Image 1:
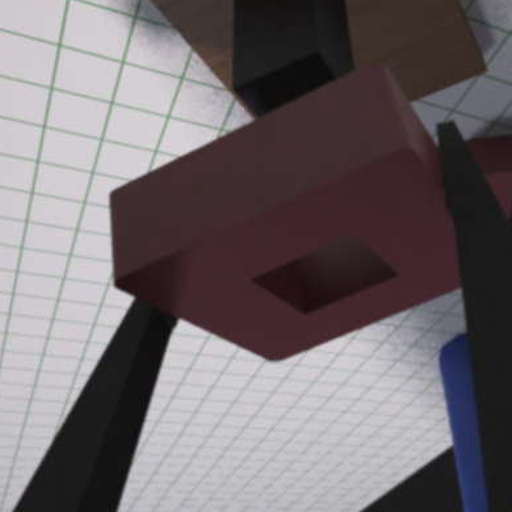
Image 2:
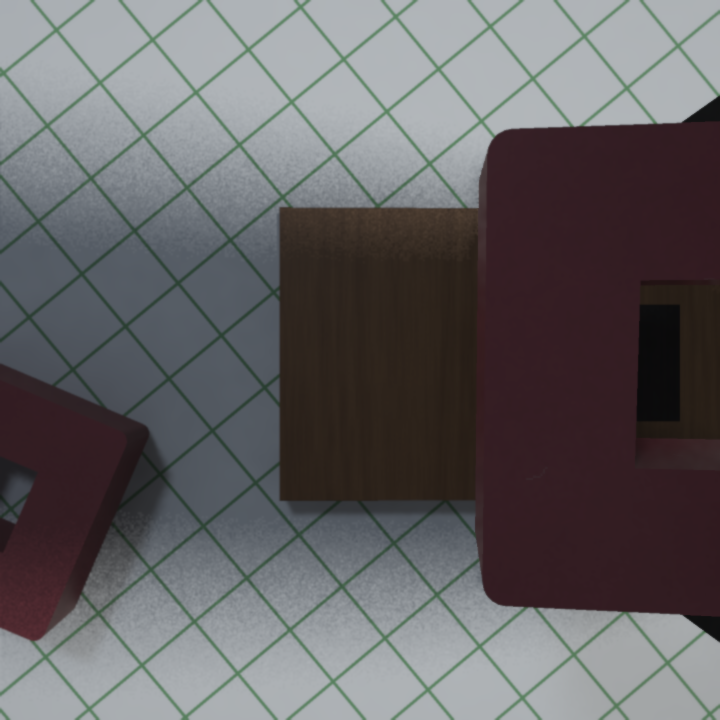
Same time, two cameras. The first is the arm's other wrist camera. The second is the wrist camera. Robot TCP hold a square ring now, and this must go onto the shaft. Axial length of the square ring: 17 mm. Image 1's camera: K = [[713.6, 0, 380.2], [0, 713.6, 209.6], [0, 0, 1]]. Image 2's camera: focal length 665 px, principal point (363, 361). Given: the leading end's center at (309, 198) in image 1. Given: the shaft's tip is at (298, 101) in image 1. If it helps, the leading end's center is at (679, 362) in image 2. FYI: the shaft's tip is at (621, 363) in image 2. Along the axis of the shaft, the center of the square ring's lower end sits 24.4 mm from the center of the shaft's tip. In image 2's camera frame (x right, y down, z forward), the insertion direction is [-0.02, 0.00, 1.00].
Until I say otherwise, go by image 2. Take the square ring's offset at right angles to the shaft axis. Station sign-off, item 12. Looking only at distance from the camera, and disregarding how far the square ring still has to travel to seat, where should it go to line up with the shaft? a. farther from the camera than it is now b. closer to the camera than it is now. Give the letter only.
a
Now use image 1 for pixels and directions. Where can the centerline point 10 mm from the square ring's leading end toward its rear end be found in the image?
(319, 242)
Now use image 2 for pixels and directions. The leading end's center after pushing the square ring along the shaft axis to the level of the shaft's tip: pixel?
(607, 362)
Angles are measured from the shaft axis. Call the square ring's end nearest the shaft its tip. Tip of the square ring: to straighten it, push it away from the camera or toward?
Toward
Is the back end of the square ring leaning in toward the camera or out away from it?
toward
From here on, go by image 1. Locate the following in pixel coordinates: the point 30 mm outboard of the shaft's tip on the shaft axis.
(305, 214)
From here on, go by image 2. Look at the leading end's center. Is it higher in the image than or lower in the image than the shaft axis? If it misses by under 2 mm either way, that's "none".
none
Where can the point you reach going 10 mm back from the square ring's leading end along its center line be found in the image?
(709, 369)
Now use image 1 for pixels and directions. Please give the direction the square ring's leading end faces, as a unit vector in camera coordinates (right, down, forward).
[-0.24, -0.82, 0.52]
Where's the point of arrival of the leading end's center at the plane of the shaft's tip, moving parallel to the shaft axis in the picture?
(303, 109)
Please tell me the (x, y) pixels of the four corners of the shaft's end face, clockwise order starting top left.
(232, 88), (318, 51), (360, 114), (281, 146)
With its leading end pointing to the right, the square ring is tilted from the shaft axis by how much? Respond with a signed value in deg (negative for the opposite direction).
-8
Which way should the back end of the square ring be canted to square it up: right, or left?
It should be canted left.
